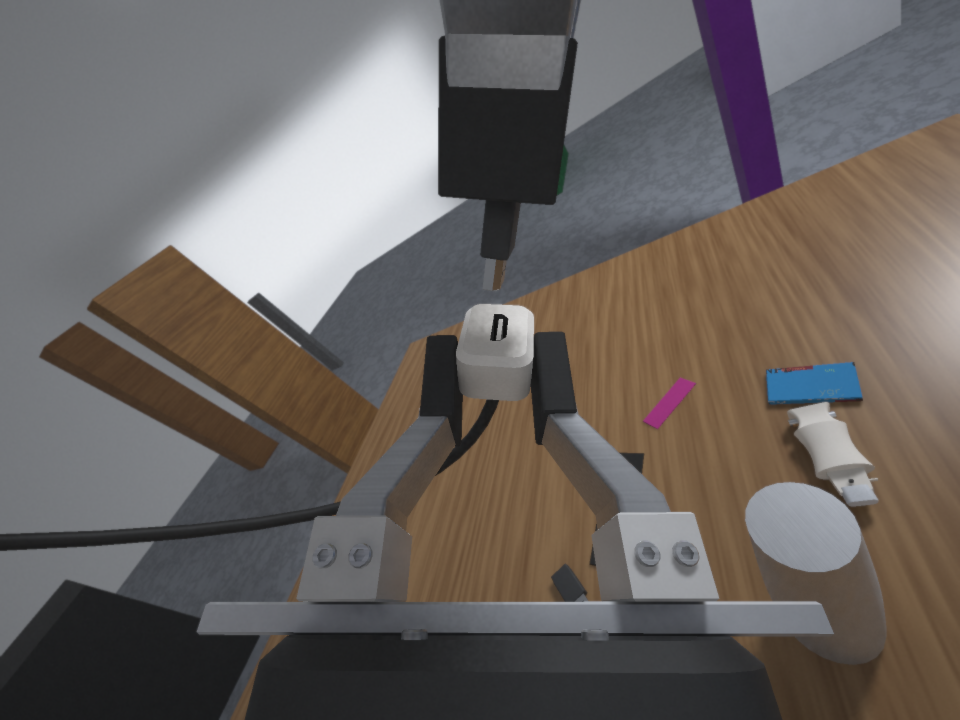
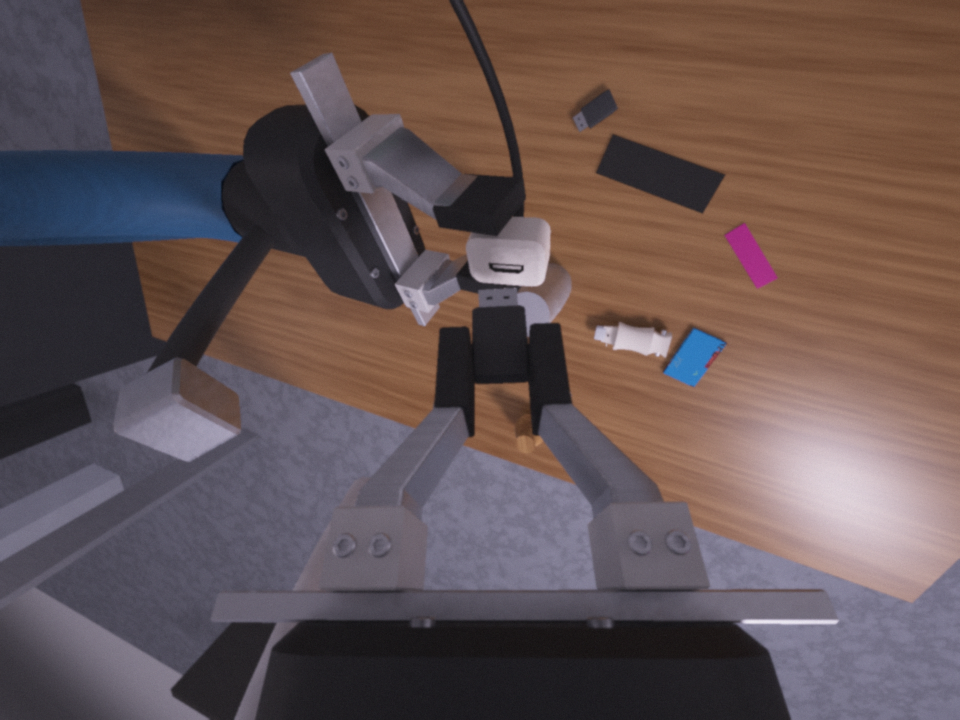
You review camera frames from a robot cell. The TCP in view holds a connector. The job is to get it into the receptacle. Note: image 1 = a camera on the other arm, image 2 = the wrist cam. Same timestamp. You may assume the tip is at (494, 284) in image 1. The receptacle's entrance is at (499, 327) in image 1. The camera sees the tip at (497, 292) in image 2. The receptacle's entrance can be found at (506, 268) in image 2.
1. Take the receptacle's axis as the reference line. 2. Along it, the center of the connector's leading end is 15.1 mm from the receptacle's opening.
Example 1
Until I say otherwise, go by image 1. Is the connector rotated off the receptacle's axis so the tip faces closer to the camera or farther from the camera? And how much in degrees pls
closer, 13°
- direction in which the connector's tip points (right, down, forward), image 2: [-0.01, -0.87, 0.49]
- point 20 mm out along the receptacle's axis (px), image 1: (500, 269)
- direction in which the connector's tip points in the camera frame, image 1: [-0.10, 0.88, 0.47]
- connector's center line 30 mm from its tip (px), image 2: (500, 362)

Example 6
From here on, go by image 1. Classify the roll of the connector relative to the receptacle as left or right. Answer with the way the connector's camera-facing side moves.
left
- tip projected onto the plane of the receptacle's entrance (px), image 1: (494, 326)
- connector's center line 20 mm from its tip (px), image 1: (503, 210)

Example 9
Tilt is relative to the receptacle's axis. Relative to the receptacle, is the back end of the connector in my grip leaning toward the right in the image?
Yes
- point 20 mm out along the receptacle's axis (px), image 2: (495, 305)
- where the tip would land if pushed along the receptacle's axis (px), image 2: (505, 264)

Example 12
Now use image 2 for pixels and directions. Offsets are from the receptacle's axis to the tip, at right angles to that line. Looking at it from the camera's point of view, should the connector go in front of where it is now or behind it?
behind
